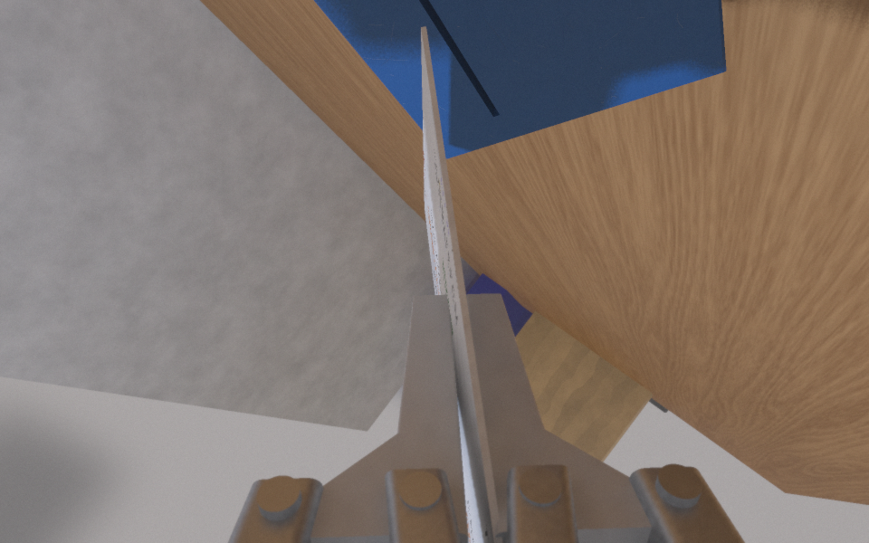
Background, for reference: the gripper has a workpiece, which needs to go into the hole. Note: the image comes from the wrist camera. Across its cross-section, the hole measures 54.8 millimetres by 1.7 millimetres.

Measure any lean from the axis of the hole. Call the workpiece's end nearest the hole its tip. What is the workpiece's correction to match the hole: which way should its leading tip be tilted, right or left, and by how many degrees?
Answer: Right, 4.7 degrees

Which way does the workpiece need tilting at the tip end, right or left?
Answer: Right

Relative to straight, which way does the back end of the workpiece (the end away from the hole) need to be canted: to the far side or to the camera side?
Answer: Far side

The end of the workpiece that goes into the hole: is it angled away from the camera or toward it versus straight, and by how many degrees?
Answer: Away from the camera, 2.6°

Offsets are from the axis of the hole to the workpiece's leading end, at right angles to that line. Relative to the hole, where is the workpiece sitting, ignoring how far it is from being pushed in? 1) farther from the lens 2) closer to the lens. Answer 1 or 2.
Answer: 1

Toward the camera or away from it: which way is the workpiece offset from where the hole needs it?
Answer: Away

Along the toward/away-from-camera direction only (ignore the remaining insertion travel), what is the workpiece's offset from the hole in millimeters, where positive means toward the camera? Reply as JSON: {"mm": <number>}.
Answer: {"mm": -3.1}

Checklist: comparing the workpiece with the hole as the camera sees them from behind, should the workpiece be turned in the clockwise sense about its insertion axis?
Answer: No

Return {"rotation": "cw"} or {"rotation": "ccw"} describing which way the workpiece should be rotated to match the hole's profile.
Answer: {"rotation": "ccw"}

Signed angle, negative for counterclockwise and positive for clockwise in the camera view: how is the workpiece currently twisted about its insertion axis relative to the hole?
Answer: 26.8°

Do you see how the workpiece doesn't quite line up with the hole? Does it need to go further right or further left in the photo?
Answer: It needs to go further right.
